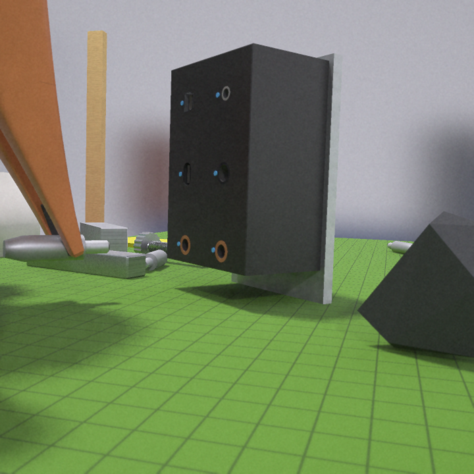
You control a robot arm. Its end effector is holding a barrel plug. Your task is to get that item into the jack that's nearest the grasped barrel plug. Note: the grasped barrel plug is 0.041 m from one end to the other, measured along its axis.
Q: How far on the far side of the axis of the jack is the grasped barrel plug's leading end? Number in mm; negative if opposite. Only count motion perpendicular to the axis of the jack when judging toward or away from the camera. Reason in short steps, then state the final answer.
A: Tip at (108, 246), jack at (185, 244)
Gap along the axis ≈ 39.0 mm
Pushed straight in, it lands at (188, 244)
Its miss has a component of 3.6 px closer to the camera
Scale that way ≈ 1.11 px/mm
Offset = 3.6 / 1.11 = 3.2 mm
Answer: -3.2
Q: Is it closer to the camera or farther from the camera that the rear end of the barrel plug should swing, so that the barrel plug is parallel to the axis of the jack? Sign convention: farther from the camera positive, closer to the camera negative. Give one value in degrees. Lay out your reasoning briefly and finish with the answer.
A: If it were straight, the barrel plug would be seen about 67° from end-on
It's seen about 72° from end-on
Its rear end leans 72 - 67 = 5° farther from the camera, so its tip points closer to the camera
Answer: -5
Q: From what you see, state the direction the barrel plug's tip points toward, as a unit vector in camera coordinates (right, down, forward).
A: [0.86, -0.01, 0.52]
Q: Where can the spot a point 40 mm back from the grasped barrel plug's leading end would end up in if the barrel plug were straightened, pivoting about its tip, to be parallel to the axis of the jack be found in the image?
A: (8, 249)
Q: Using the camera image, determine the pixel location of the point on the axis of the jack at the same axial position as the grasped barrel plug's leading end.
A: (105, 247)
